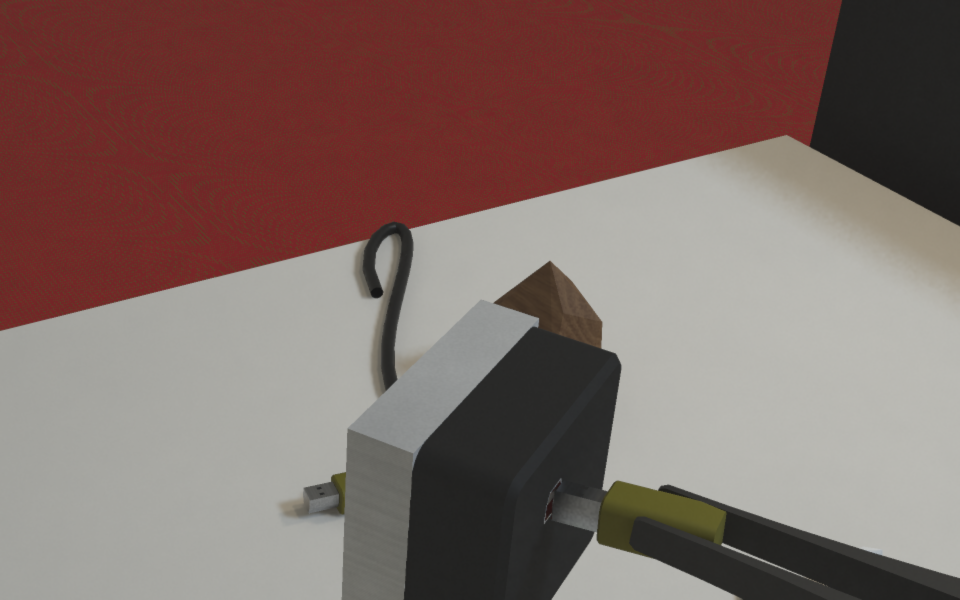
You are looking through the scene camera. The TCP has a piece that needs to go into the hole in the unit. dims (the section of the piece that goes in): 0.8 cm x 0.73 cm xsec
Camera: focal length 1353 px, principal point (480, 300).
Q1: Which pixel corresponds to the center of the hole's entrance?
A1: (553, 499)

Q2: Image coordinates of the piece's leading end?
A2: (557, 498)

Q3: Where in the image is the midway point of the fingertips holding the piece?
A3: (645, 513)

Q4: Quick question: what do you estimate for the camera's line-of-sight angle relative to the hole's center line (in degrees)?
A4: 75.3

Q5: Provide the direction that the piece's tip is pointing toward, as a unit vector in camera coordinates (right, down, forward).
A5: [-0.92, -0.20, 0.34]

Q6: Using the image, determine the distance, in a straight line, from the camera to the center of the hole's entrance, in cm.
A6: 32.1 cm

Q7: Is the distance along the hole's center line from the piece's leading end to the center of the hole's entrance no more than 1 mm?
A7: yes

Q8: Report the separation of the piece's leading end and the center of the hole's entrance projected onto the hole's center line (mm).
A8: 0.6

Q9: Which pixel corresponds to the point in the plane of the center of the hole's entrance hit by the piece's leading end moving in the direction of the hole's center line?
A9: (555, 497)

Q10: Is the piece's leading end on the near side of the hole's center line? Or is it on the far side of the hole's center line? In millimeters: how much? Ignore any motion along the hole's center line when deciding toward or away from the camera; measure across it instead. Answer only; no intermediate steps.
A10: 1.1 mm to the far side

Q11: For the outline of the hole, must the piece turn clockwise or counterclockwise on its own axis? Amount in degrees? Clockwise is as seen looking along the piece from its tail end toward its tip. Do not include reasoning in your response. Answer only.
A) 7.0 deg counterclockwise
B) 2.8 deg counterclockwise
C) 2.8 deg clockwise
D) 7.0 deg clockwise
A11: A

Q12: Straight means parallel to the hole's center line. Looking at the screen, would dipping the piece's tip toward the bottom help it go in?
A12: No

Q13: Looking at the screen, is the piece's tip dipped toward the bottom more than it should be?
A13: Yes

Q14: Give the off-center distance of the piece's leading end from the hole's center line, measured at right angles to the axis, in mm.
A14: 1.2
